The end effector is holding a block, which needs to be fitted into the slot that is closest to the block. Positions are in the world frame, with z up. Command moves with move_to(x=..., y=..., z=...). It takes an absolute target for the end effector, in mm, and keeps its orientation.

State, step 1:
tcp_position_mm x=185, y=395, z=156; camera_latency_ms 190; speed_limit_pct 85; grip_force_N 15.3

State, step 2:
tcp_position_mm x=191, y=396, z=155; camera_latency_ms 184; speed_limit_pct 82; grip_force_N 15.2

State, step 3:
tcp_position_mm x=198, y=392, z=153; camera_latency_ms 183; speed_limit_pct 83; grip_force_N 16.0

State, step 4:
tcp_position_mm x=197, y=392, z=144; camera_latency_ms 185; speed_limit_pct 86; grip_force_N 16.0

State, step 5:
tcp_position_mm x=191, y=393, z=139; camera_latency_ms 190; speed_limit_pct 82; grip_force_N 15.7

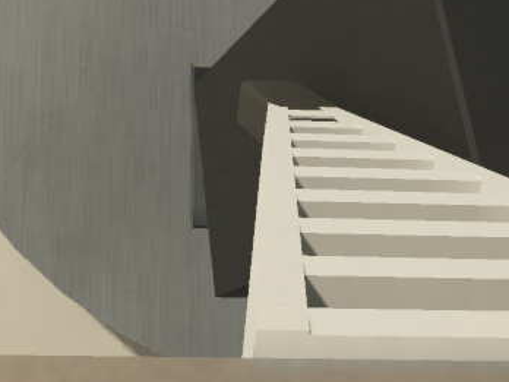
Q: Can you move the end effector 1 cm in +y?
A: move_to(x=191, y=403, z=139)
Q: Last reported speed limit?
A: 82%
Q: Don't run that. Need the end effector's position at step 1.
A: x=185, y=395, z=156
